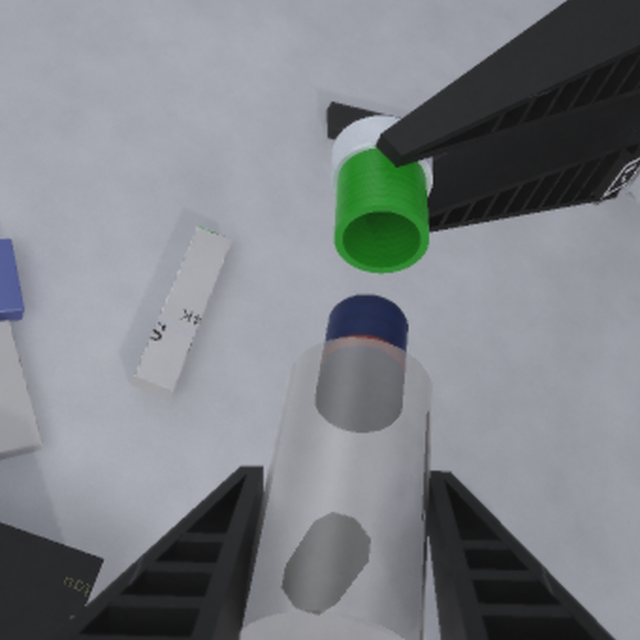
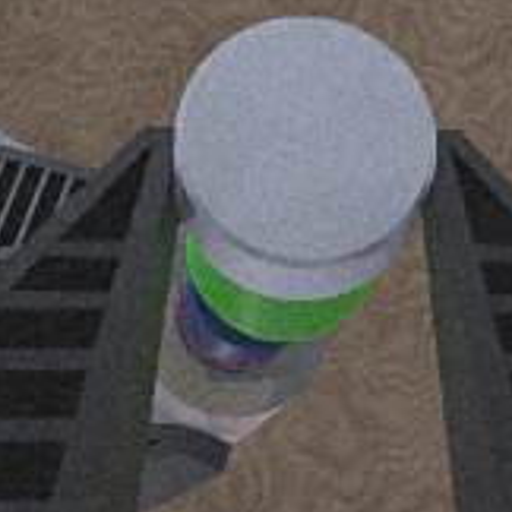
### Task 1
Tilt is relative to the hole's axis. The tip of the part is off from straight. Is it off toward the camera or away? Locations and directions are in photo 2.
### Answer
toward
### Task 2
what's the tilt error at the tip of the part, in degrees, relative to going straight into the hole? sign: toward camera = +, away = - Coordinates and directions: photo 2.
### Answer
+5°
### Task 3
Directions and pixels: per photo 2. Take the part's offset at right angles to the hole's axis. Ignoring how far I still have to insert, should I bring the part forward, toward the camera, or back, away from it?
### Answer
I should bring it forward.
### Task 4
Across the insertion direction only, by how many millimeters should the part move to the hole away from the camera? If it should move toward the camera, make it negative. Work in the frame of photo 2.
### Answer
-3 mm
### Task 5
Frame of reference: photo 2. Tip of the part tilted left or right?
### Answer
Right
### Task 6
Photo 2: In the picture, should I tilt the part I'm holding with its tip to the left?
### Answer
Yes
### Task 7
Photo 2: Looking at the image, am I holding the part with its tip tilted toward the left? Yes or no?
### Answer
No
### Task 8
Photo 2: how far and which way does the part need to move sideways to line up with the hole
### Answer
2 mm right
